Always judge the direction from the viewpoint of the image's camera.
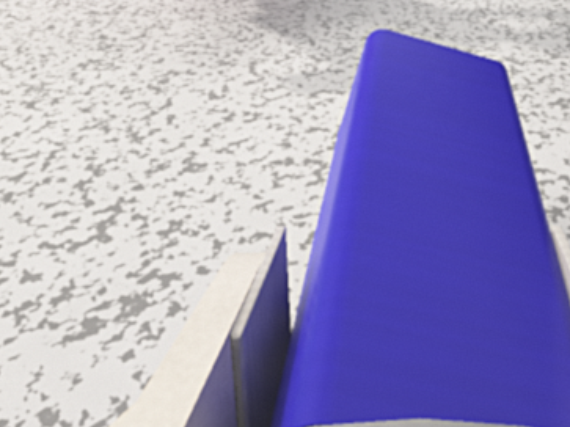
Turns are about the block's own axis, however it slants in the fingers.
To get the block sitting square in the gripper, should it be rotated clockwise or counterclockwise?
Counterclockwise
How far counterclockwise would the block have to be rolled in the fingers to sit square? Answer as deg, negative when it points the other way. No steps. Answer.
17
